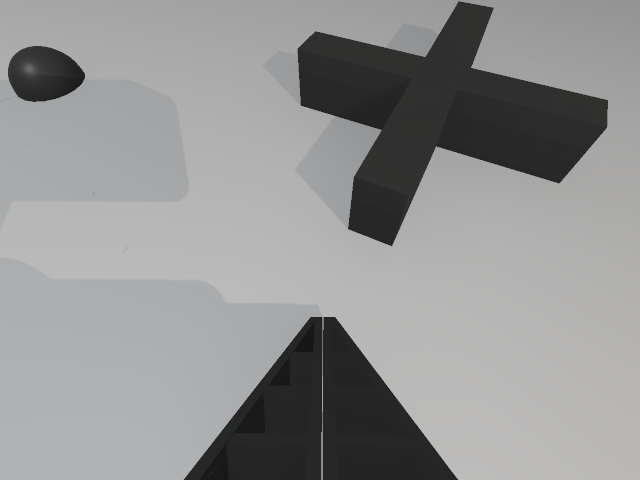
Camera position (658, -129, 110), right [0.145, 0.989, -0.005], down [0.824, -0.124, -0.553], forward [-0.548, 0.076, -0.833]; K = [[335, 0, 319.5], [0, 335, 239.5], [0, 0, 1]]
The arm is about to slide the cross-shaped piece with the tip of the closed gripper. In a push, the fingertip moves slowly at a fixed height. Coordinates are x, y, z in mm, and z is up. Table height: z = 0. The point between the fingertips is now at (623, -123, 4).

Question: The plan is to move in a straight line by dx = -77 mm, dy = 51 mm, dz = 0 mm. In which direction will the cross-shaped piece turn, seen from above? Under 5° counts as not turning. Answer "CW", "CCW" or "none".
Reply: none

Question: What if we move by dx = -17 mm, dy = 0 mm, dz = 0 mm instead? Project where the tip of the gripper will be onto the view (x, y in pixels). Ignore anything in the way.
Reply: (315, 284)

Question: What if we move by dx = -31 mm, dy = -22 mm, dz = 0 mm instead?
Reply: (252, 256)
